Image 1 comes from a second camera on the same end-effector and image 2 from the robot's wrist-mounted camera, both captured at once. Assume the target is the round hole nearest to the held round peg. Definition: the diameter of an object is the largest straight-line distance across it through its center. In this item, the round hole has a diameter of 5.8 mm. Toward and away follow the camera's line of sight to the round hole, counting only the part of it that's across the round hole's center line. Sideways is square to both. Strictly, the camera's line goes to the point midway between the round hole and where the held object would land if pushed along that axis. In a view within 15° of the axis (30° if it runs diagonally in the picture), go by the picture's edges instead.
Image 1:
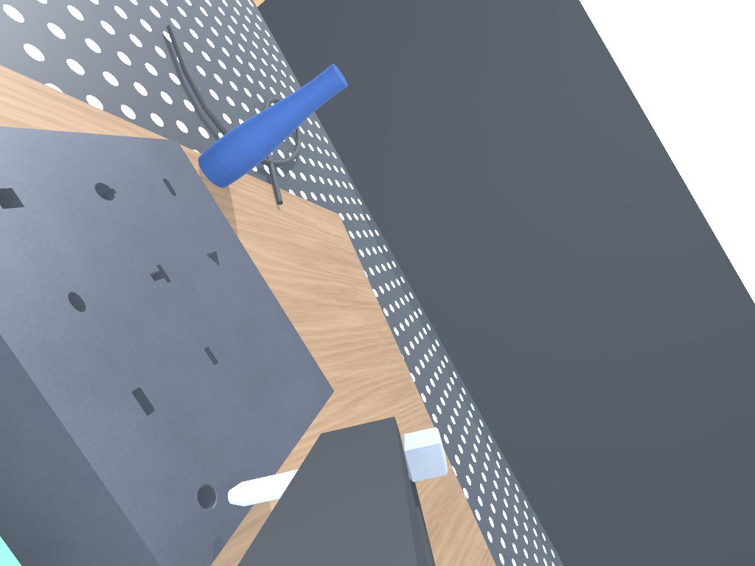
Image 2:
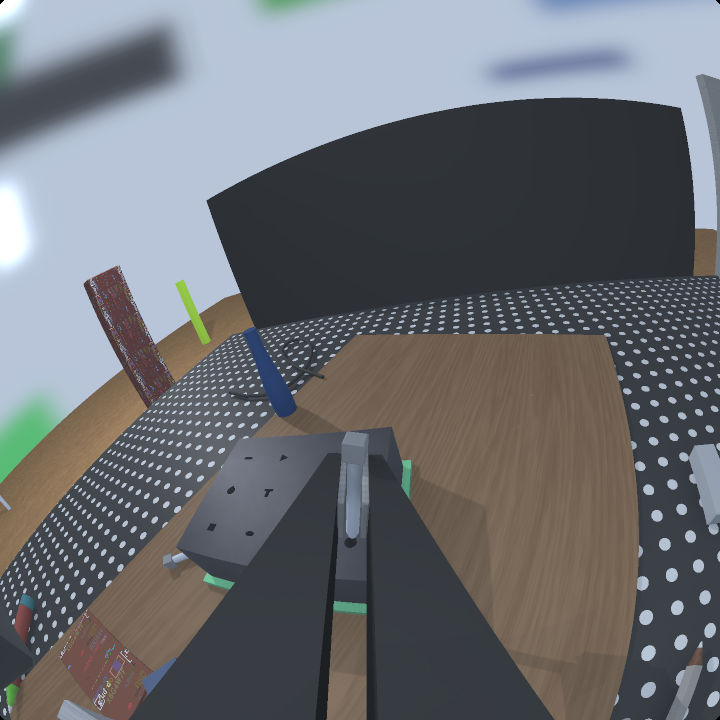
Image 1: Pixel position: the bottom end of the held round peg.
(231, 496)
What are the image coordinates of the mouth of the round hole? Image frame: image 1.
(207, 496)
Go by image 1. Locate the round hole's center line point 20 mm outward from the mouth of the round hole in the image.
(268, 469)
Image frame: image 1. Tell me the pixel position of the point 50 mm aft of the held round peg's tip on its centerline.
(430, 452)
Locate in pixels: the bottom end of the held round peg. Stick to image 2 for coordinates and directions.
(352, 535)
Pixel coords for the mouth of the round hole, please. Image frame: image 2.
(350, 542)
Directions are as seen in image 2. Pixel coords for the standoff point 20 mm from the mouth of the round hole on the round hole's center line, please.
(336, 520)
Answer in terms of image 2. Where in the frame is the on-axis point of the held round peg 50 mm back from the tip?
(355, 444)
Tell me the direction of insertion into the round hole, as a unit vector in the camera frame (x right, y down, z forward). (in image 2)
[0.27, 0.85, 0.45]
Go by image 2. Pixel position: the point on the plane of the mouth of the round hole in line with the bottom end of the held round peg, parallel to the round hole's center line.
(356, 541)
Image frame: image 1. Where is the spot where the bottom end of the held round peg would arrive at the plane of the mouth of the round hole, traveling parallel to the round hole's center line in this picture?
(213, 504)
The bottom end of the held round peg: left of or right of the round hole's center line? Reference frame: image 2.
Right
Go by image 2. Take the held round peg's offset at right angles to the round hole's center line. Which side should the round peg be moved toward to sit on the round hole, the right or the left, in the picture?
left
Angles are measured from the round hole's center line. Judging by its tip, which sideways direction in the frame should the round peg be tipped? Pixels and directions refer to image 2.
Right
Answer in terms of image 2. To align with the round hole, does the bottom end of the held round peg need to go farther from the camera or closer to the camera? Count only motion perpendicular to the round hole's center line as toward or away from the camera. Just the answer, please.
Farther
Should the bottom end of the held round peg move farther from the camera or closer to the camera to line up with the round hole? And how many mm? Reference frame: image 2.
Farther, 1.3 mm
